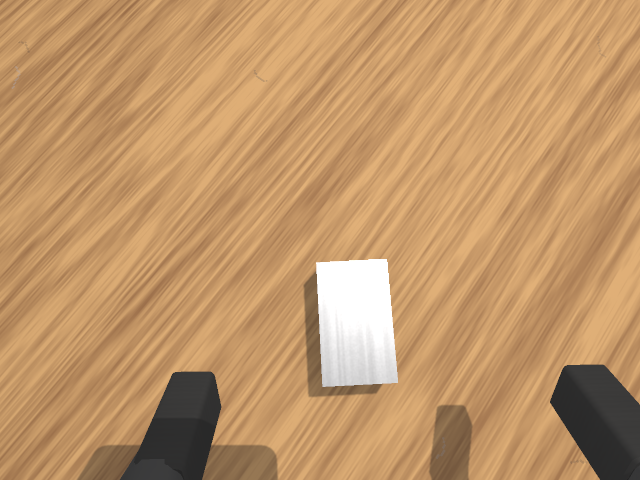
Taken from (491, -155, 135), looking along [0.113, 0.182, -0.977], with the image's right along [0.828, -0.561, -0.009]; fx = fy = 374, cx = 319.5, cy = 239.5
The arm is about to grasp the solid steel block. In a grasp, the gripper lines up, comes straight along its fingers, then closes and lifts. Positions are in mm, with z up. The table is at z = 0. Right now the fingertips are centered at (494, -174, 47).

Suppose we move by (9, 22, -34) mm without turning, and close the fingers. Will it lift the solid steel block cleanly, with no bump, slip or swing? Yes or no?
Yes

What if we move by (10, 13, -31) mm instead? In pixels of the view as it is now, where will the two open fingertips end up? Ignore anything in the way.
(252, 314) and (490, 309)

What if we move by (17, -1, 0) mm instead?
(286, 348) and (615, 342)
